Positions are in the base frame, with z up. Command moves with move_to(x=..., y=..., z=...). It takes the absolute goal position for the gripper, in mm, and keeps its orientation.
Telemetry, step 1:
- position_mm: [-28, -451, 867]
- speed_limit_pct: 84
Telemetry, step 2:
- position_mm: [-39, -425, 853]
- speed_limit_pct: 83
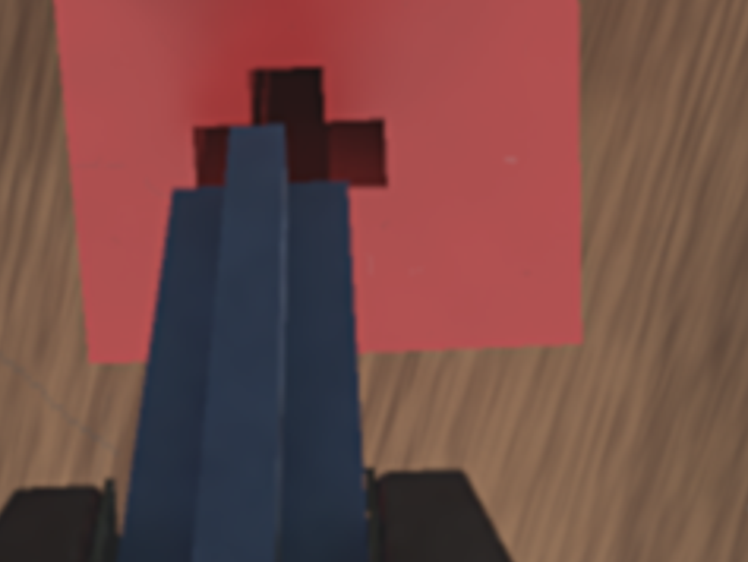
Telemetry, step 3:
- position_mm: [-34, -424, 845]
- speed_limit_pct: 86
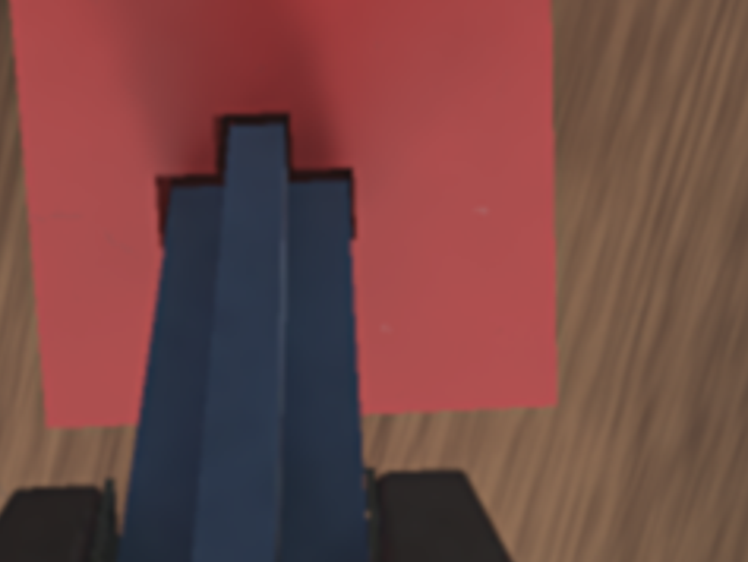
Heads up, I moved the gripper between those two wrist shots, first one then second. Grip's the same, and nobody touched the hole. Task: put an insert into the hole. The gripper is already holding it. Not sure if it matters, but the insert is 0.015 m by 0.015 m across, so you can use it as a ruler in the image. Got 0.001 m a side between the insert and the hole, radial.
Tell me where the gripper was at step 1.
[-28, -451, 867]

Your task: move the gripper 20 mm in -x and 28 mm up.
move_to(x=-54, y=-424, z=873)

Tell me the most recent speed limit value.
86%
